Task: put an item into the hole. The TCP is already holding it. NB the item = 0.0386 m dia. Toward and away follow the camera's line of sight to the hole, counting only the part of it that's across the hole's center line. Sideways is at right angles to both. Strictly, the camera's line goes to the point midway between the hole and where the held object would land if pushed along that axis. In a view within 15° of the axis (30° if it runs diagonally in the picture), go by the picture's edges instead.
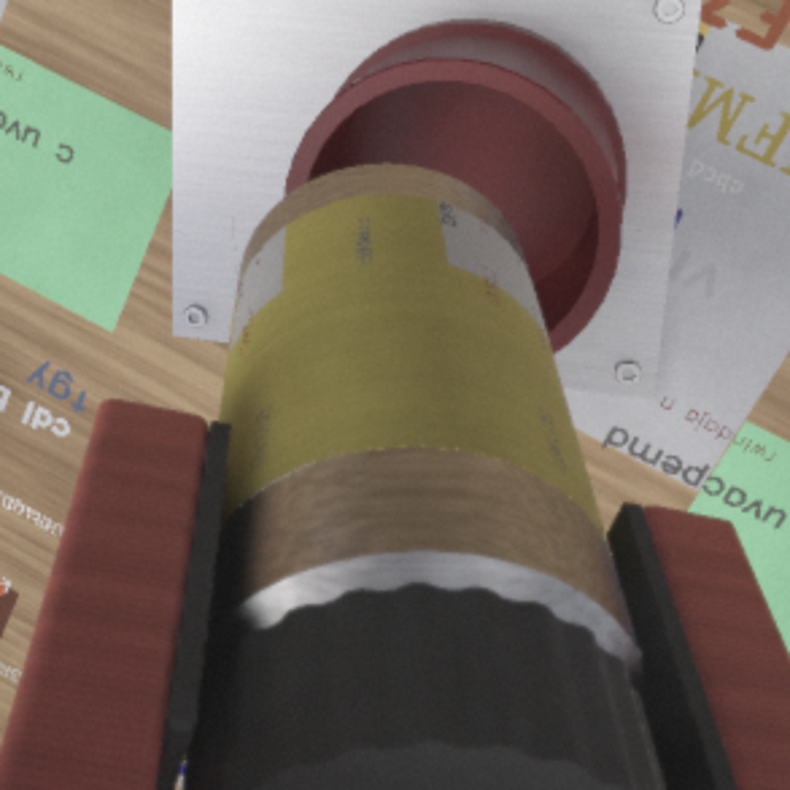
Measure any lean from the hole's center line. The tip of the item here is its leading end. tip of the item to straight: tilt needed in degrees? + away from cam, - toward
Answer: +8.7°
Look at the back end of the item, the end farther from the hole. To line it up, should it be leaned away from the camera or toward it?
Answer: Toward it
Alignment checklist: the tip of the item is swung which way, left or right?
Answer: left
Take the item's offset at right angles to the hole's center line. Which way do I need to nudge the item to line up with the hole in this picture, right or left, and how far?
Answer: Right, 5 mm
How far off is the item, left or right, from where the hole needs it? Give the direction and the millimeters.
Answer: 5 mm left
